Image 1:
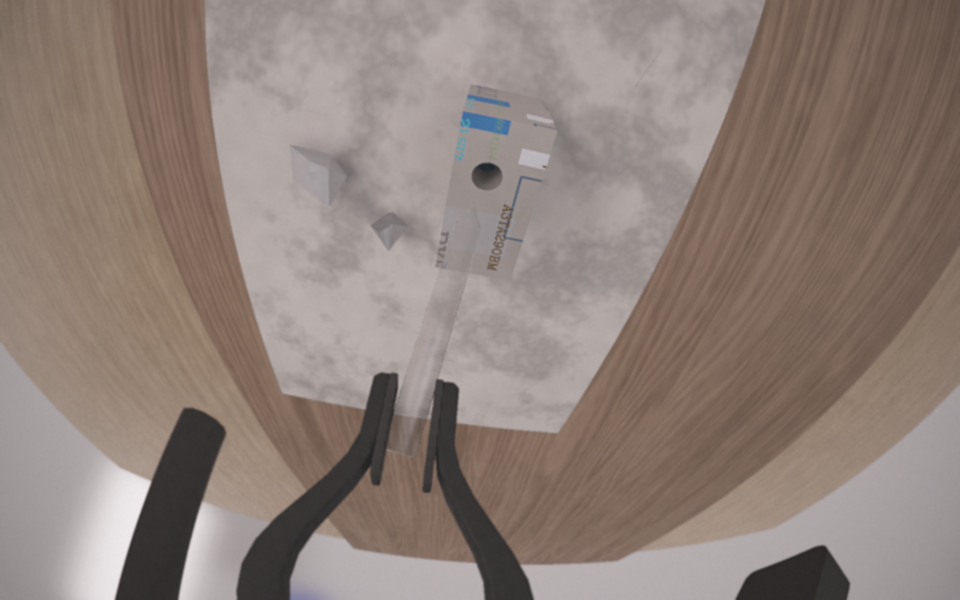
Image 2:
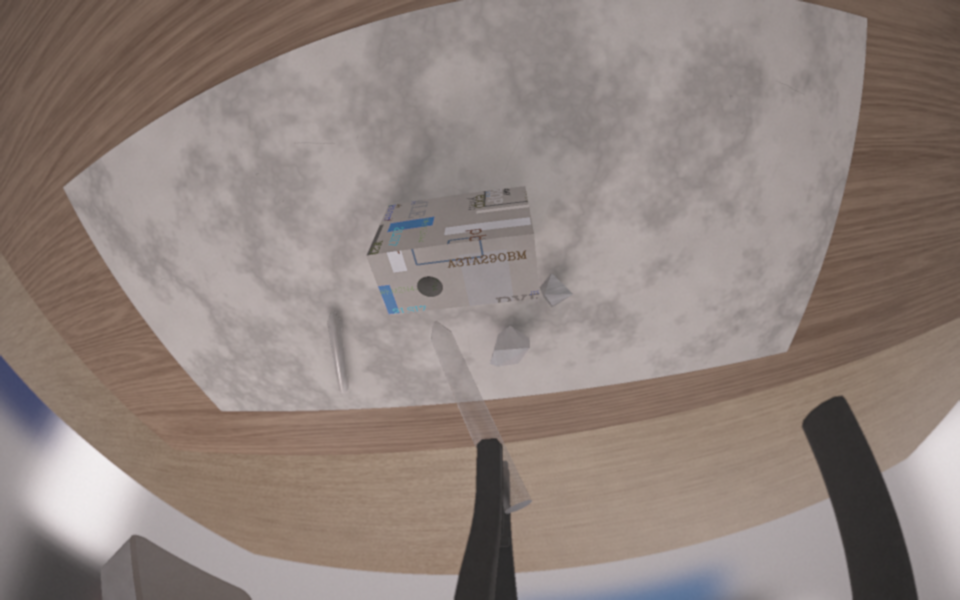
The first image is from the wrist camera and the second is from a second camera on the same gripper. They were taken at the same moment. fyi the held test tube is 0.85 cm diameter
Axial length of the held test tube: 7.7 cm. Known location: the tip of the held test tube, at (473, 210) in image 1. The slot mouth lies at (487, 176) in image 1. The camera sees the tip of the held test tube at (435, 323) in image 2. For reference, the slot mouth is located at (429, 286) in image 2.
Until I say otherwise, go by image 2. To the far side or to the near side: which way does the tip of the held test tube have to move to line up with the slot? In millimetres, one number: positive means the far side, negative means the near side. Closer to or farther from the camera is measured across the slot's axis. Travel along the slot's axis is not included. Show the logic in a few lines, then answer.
Image 2: tip at (435, 323), slot at (429, 286)
Image 1: tip at (473, 210), slot at (487, 176)
Let g be the gap along the axis, d the offset away from image 2's camera, and s the offset to the right in image 2
s ≈ 4.7 mm
In image 2 it looks 13.4 mm out along the axis: 0.63 g + 0.78 d - 0.02 s = 13.4
In image 1 it looks 11.2 mm out along the axis: 0.42 g - 0.44 d + 0.79 s = 11.2
Solving: g = 19.5 mm, d = 1.6 mm
Answer: -1.6
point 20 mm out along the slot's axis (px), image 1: (485, 203)
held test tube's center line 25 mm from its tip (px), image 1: (452, 275)
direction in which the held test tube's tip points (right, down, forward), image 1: [0.23, -0.87, 0.44]
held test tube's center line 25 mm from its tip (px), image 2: (456, 372)
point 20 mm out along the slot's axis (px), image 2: (424, 319)
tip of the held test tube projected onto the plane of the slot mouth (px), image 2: (440, 291)
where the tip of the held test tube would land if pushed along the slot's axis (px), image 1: (476, 184)
